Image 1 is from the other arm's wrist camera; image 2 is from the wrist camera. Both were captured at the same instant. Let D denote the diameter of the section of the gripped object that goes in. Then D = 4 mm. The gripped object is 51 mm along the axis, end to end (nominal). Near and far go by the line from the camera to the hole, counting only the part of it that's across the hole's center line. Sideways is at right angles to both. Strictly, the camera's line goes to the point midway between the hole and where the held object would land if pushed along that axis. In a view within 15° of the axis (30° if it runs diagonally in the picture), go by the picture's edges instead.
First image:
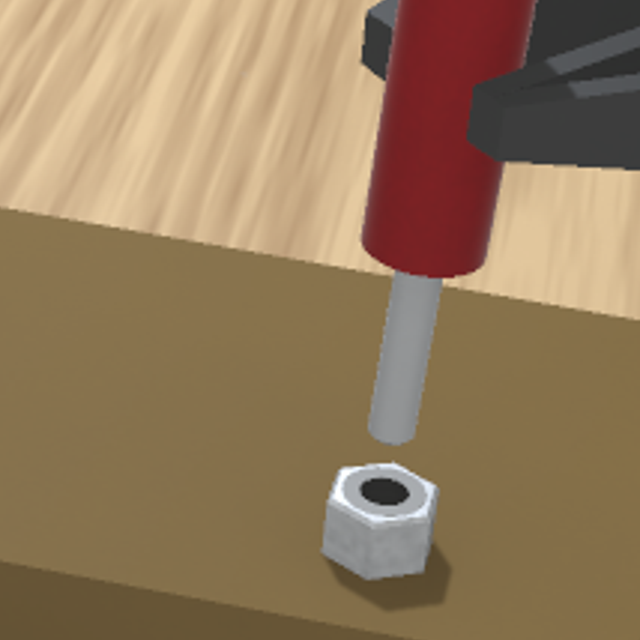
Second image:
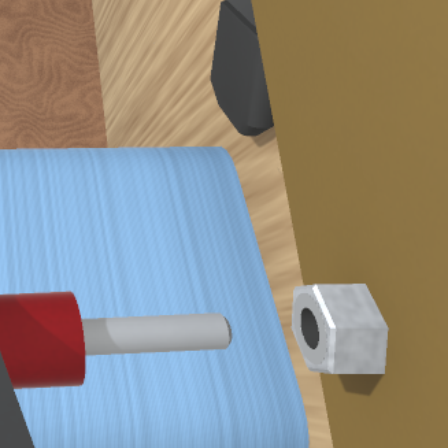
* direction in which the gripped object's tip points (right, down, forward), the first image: [-0.13, 0.79, 0.60]

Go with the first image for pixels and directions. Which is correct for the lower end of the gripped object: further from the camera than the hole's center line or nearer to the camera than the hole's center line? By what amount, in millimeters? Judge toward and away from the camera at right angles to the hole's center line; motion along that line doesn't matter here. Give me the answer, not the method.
3.6 mm nearer
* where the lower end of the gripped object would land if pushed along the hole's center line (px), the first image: [379, 514]
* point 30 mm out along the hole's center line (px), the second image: [43, 330]
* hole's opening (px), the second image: [309, 328]
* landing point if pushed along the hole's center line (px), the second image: [296, 330]
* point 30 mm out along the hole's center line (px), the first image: [424, 184]
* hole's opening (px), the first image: [384, 491]

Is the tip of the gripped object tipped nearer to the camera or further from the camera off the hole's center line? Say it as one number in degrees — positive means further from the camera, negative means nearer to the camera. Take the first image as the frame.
-2

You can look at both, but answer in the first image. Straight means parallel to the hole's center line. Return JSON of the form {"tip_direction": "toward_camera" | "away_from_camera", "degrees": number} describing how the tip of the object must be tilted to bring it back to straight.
{"tip_direction": "away_from_camera", "degrees": 2}

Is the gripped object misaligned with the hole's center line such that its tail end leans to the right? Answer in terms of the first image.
yes
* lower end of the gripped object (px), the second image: [226, 330]
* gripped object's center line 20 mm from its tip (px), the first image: [427, 224]
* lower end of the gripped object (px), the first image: [390, 436]
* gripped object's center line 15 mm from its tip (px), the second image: [100, 336]
